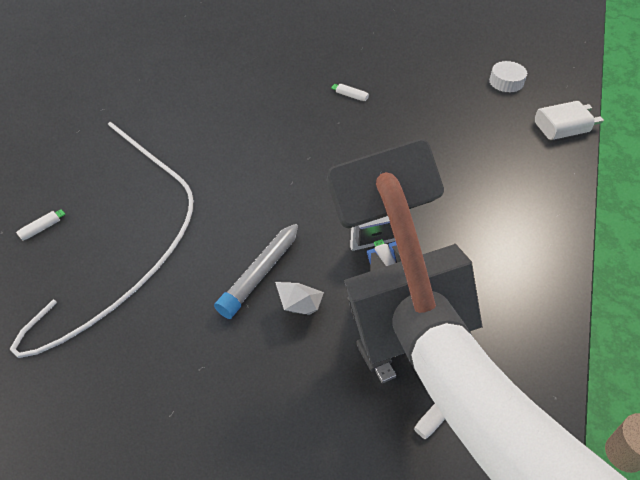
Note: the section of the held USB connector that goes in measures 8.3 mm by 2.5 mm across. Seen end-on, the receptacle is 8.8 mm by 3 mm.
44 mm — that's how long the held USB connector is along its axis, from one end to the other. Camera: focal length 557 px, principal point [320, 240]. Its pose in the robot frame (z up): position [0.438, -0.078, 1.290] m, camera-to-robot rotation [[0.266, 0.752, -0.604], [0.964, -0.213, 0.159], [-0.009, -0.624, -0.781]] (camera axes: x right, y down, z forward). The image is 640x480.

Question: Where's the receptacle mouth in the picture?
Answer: [376, 233]

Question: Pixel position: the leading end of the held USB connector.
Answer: [378, 241]

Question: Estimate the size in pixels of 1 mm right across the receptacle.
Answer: 1.2

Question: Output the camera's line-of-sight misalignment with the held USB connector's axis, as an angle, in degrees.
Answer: 54 deg

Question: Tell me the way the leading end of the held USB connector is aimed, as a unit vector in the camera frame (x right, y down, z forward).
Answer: [-0.26, -0.73, 0.63]

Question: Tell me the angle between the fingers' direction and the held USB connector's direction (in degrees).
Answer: 24 deg

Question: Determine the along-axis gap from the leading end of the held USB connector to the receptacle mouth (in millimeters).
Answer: 5.3 mm

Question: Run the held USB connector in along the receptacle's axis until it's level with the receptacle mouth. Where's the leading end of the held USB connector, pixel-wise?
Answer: [376, 236]

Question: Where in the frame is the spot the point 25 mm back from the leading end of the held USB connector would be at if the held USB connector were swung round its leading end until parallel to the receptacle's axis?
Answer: [388, 264]

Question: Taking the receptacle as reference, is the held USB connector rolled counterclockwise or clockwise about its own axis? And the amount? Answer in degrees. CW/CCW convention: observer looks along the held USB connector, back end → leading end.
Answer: Can't tell exactly from this view: probably between 2 deg clockwise and 40 deg counterclockwise. A closer look or another angle would help.

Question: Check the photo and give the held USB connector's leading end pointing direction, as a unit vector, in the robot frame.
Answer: [-1.00, 0.00, -0.03]

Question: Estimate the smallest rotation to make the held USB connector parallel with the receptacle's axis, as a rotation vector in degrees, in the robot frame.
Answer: [0, 2, 0]

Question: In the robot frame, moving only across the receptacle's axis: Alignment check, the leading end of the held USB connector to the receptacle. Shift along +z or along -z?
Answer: +z

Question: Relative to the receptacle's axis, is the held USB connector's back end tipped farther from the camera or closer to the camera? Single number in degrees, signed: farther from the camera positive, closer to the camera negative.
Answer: -2

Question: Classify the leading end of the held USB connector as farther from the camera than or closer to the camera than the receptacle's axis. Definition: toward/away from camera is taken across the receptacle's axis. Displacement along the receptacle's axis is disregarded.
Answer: Farther

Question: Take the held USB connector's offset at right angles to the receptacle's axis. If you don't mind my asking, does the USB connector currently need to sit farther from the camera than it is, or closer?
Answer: closer

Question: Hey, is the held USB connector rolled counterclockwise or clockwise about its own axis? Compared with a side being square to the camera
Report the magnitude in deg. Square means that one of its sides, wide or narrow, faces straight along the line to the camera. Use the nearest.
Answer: Hard to tell from this view: somewhere between 23 deg clockwise and 19 deg counterclockwise. I'd look again from closer, or from another side.

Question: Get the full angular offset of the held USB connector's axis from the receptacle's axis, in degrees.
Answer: 2 deg
